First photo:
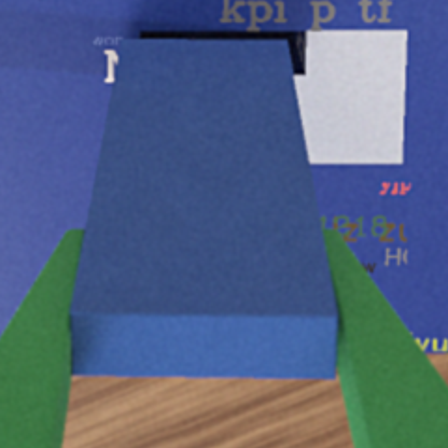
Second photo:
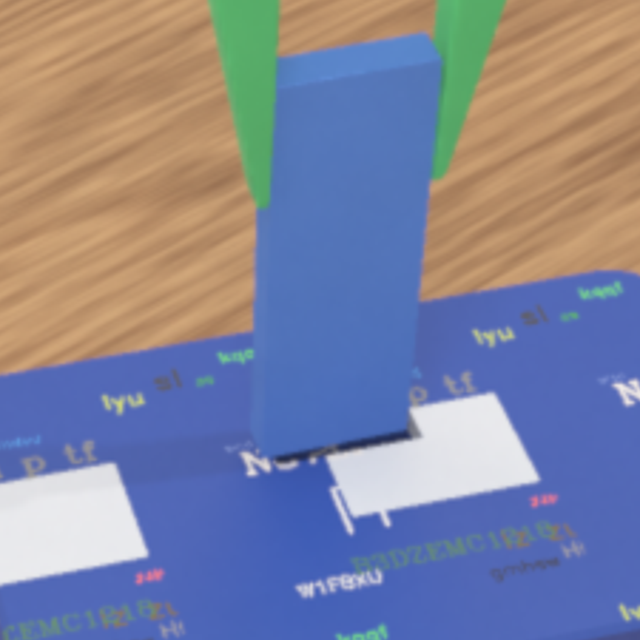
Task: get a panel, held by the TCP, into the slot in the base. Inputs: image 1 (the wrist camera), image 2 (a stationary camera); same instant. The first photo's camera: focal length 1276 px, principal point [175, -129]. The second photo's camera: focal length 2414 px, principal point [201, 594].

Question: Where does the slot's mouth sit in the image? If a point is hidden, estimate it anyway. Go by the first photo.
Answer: [222, 53]
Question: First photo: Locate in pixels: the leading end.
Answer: [204, 60]
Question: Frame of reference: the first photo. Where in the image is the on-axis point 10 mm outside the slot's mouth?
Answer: [225, 77]
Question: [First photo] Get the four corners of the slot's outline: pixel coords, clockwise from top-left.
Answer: [139, 30], [306, 30], [306, 75], [139, 75]
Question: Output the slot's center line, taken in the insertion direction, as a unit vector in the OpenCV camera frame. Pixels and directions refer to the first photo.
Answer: [0.00, -0.20, 0.98]
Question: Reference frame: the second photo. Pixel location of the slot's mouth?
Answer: [344, 436]
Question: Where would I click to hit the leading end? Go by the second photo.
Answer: [328, 431]
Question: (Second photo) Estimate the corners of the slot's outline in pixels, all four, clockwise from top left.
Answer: [264, 435], [409, 408], [423, 438], [277, 465]
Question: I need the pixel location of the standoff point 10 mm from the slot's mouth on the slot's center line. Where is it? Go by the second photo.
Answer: [348, 391]
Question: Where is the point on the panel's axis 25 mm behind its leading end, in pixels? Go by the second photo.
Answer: [335, 315]
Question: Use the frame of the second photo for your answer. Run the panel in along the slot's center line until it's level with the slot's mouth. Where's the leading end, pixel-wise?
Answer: [327, 441]
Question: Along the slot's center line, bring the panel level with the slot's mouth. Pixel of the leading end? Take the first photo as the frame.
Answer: [203, 55]
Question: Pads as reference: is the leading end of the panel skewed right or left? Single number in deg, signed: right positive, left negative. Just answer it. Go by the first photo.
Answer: 1
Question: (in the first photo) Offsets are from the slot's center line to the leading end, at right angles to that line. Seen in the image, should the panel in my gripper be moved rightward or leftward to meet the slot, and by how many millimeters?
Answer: Rightward, 2.9 mm
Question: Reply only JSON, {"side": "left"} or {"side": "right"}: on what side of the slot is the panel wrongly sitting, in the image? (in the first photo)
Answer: {"side": "left"}
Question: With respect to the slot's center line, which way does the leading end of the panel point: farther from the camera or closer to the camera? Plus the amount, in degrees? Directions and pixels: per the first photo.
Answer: 1° closer
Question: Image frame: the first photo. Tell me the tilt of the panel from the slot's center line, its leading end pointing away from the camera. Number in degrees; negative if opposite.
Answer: -1
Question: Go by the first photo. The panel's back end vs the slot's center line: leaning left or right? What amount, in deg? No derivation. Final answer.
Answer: 1° left
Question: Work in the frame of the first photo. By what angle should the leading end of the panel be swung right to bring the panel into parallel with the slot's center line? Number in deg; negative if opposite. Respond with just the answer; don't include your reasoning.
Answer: -1
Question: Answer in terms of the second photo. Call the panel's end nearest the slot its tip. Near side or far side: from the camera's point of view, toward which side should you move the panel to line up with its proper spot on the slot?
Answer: Far side
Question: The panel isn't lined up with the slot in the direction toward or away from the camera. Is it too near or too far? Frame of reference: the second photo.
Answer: Too near
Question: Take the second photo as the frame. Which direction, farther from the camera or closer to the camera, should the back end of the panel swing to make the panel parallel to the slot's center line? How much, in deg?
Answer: 1° farther
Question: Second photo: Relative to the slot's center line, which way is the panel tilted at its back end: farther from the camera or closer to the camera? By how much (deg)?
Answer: 1° closer
